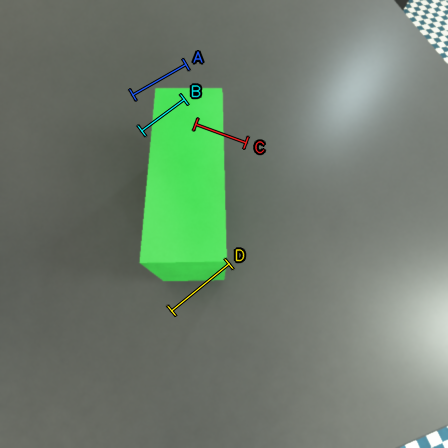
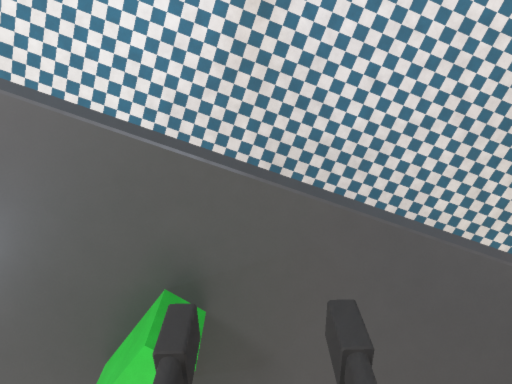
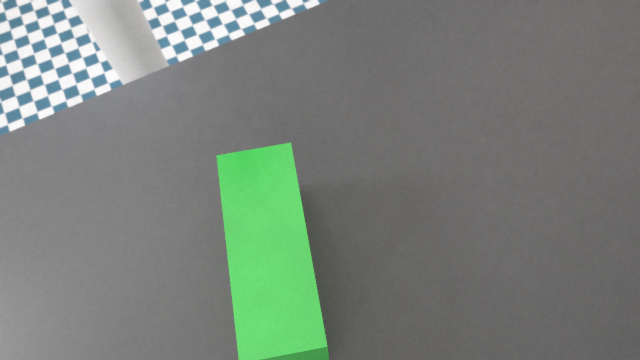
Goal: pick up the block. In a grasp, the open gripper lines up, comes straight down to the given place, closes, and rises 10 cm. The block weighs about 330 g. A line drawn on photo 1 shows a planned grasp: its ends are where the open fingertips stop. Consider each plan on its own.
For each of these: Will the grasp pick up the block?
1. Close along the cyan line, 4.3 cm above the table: No
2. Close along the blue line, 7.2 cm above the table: No
